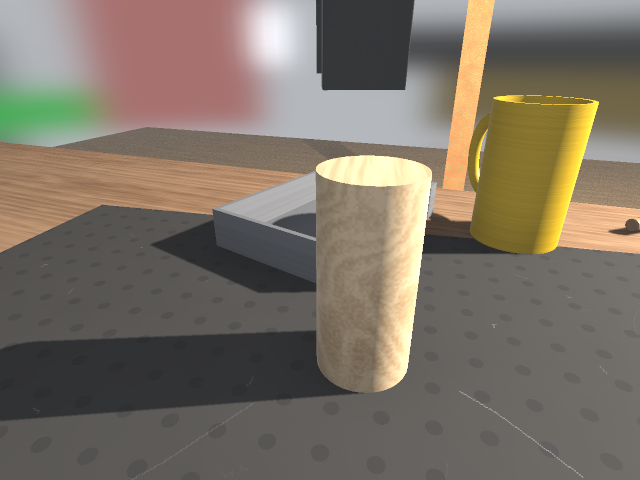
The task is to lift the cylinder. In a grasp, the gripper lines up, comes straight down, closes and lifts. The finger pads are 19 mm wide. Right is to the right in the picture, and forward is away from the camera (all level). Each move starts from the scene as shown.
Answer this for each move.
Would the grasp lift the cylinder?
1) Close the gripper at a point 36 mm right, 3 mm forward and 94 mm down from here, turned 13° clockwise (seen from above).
No.
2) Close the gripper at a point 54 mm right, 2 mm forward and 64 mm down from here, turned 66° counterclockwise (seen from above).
No.
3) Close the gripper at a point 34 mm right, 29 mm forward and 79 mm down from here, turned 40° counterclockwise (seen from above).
No.
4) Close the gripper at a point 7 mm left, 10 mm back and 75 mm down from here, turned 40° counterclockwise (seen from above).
No.
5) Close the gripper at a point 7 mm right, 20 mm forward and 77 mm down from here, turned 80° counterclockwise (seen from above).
Yes.
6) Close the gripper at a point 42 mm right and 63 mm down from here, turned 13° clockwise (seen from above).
No.
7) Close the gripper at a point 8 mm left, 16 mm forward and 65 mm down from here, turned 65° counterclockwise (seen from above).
No.
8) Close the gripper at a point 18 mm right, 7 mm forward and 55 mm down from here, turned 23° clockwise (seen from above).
Yes.
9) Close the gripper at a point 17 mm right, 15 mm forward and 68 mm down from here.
Yes.
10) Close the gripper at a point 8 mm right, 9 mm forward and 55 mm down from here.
Yes.
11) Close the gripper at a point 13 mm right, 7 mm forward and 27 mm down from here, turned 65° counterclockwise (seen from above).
No.
